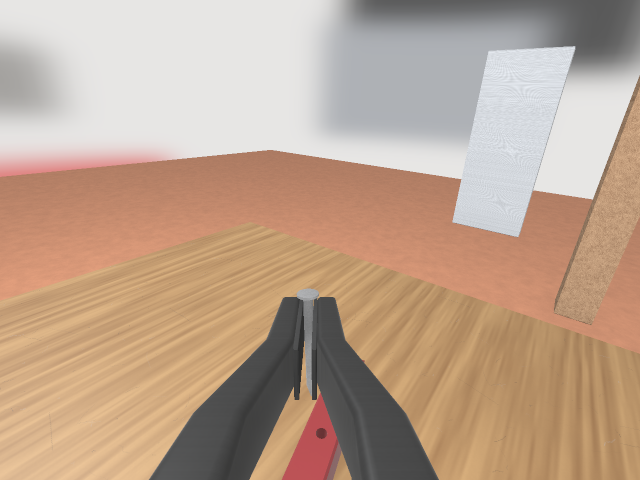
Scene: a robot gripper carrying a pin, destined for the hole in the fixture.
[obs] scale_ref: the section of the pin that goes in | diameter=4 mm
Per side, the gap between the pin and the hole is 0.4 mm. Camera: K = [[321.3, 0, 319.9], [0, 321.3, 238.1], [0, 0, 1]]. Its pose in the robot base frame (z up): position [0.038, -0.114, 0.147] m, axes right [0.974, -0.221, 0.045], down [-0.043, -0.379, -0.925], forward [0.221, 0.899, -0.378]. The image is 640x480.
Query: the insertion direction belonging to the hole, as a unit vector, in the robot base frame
[0.00, 0.00, -1.00]
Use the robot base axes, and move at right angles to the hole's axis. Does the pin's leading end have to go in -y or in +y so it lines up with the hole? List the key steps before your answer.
Move right ≈ 5.2 mm, along [0.97, -0.26, 0.00]
Move away from the camera ≈ -9.7 mm, along [0.26, 0.97, 0.00]
y: 5.2 × -0.26 + -9.7 × 0.97 = -10.8 mm
Final answer: -y
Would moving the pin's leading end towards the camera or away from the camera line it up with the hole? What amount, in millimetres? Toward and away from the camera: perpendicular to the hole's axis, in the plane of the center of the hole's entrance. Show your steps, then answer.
Tip at (311, 395), hole at (321, 433)
Gap along the axis ≈ 10.2 mm
Pushed straight in, it lands at (310, 412)
Its miss has a component of 20.2 px away from the camera
Scale that way ≈ 2.07 px/mm
Offset = 20.2 / 2.07 = 9.8 mm
Final answer: Towards, 9.8 mm
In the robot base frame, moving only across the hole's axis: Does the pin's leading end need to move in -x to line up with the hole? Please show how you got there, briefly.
Move right ≈ 5.2 mm, along [0.97, -0.26, 0.00]
Move away from the camera ≈ -9.7 mm, along [0.26, 0.97, 0.00]
x: 5.2 × 0.97 + -9.7 × 0.26 = 2.5 mm
Final answer: No
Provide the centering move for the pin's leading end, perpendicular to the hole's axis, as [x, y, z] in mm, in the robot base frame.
[2.5, -10.7, 0.0]
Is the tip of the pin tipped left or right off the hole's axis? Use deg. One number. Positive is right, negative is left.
+4
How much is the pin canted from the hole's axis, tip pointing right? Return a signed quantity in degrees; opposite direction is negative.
+4
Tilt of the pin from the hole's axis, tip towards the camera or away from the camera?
Towards
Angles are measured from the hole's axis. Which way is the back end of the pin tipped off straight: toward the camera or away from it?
The back end is tipped away from the camera.
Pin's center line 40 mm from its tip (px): (308, 313)
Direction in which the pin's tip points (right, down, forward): [0.02, 0.97, 0.26]
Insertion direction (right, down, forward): [-0.05, 0.92, 0.38]
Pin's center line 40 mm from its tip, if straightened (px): (315, 320)
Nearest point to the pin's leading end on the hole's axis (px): (322, 416)
